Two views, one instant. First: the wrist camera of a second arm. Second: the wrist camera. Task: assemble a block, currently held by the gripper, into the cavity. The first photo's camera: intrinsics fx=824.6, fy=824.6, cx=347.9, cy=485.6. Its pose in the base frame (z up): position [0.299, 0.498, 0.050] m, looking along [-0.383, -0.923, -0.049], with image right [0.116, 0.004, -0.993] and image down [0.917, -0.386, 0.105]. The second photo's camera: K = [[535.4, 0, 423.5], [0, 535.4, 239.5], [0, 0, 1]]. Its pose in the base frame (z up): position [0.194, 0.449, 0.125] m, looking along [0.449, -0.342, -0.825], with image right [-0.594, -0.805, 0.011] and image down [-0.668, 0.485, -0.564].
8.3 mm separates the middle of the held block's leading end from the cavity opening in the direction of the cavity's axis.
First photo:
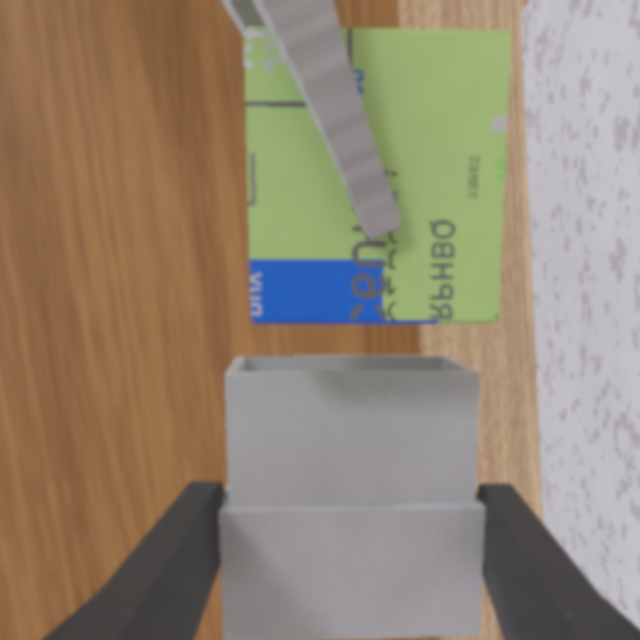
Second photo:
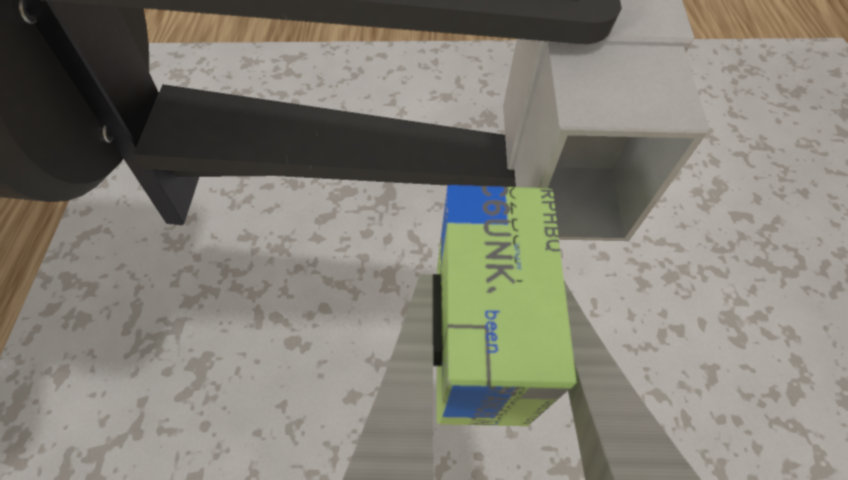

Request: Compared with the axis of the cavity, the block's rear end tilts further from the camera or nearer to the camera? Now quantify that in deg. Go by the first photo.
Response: further, 0.2 degrees

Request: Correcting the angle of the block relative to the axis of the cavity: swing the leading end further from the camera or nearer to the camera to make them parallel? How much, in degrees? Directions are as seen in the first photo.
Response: further, 0.2 degrees

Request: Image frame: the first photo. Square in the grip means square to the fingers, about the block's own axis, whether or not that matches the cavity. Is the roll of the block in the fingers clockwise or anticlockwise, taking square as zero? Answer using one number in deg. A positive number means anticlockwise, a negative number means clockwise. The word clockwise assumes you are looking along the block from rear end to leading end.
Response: -1.3

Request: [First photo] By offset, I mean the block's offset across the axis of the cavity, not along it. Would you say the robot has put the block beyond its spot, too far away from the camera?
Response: No

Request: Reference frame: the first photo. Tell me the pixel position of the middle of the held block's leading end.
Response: [370, 320]

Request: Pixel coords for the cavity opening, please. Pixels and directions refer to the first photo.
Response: [348, 363]

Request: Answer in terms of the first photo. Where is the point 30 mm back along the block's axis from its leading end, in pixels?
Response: [372, 84]

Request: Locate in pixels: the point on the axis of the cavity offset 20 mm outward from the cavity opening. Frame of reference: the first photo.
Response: [348, 239]

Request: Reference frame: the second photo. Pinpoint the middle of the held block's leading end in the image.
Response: [487, 230]

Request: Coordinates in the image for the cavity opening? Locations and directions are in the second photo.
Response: [600, 194]

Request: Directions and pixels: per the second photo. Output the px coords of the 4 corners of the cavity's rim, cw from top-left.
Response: [567, 135], [695, 138], [624, 238], [529, 236]

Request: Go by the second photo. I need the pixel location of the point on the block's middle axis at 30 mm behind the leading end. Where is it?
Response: [494, 382]

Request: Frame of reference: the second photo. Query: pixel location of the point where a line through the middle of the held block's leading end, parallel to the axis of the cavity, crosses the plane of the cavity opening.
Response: [485, 195]

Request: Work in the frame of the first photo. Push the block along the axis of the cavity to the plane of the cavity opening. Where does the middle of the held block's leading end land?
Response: [369, 380]
